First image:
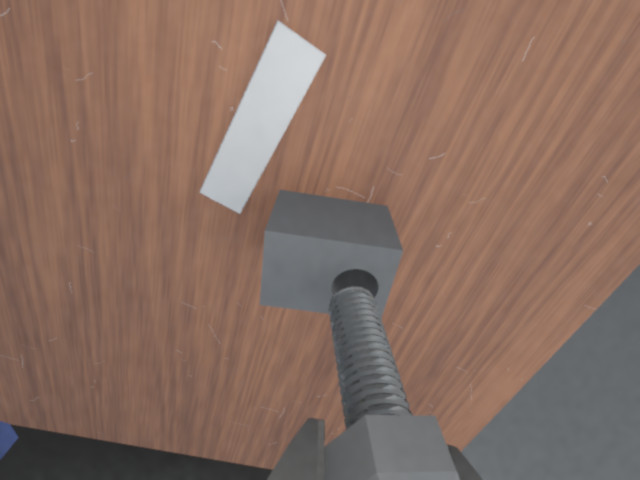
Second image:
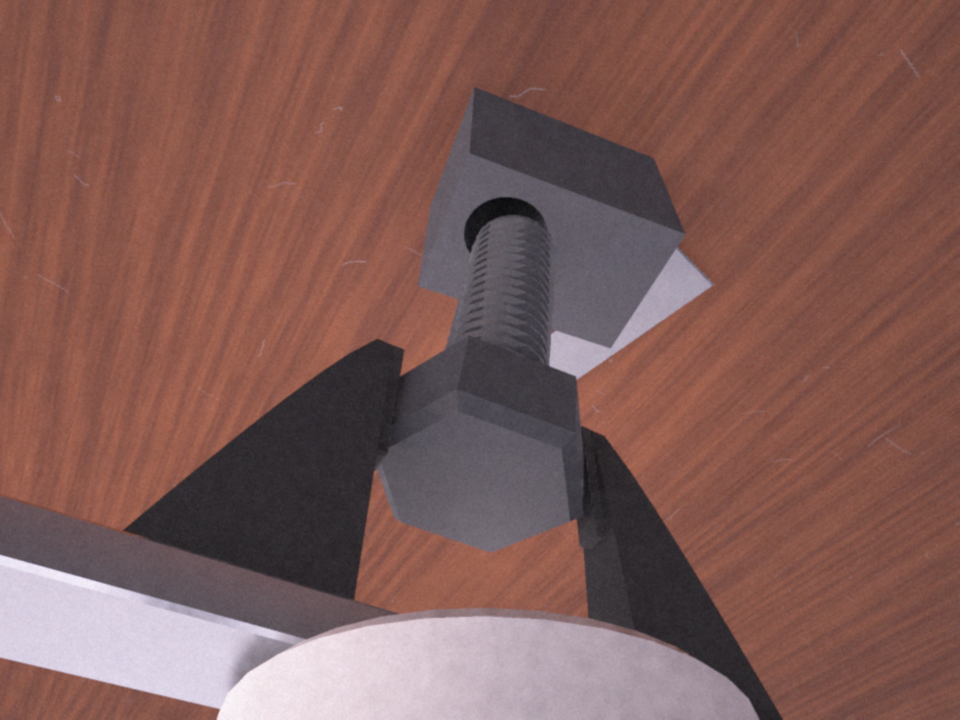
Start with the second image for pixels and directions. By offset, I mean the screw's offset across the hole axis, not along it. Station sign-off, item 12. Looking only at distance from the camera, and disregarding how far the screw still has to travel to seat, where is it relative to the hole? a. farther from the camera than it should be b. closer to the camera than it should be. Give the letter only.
b

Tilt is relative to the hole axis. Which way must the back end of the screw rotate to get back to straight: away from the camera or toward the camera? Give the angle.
Away from the camera, 2.2°

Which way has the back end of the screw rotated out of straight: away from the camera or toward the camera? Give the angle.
Toward the camera, 2.2°

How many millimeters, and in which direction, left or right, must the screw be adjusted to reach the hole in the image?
2.1 mm, left

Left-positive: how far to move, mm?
2.1 mm

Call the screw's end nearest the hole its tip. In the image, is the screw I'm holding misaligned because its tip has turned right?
Yes

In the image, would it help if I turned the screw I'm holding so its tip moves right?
No
